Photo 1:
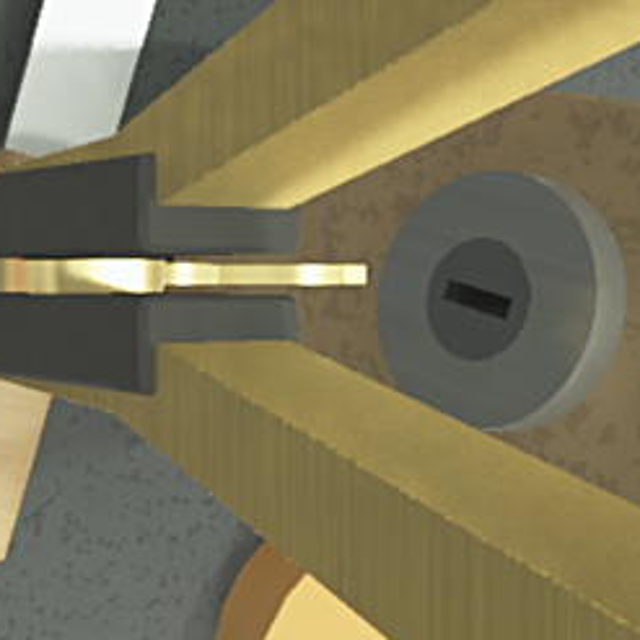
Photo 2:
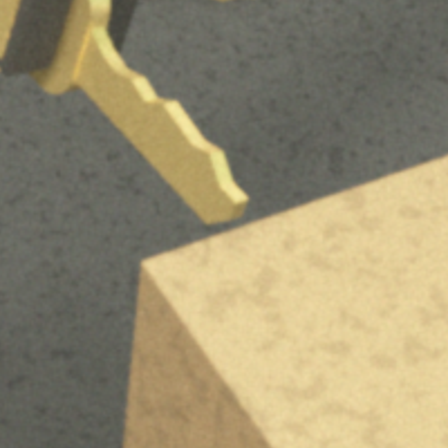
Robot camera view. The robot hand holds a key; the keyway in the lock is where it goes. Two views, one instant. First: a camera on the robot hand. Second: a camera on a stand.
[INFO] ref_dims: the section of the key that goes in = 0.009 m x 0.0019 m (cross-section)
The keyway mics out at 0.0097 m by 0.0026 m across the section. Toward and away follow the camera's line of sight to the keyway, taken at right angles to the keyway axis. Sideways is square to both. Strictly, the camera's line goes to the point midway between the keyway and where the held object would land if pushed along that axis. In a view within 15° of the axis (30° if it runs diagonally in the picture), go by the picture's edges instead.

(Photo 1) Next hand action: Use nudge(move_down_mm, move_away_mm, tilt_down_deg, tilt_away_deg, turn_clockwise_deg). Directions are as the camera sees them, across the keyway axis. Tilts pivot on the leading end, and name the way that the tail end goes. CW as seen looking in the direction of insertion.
nudge(0.7, 1.4, -7, 1, 12)

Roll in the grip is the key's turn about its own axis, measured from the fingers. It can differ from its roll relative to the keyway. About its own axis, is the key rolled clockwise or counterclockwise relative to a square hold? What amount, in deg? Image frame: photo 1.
Clockwise, 1.7°
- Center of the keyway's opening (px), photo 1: x=476, y=299
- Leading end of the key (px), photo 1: x=355, y=273
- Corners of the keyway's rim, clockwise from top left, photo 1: x=448, y=278, x=513, y=298, x=506, y=320, x=442, y=299
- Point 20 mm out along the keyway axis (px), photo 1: x=354, y=279
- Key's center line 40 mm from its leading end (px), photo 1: x=52, y=273
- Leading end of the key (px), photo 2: x=238, y=209
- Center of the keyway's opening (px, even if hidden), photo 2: x=329, y=348
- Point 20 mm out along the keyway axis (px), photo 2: x=236, y=227
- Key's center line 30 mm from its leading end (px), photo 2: x=94, y=55
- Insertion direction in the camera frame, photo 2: [0.48, 0.59, -0.65]
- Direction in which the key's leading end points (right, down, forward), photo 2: [0.58, 0.58, -0.58]
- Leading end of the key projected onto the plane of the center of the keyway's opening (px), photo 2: x=337, y=338
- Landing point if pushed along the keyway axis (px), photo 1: x=487, y=294

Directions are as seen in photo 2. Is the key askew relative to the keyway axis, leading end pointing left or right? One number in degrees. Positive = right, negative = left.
4.8

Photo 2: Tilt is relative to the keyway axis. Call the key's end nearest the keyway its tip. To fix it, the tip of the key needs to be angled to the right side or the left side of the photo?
It needs to be angled to the left side.
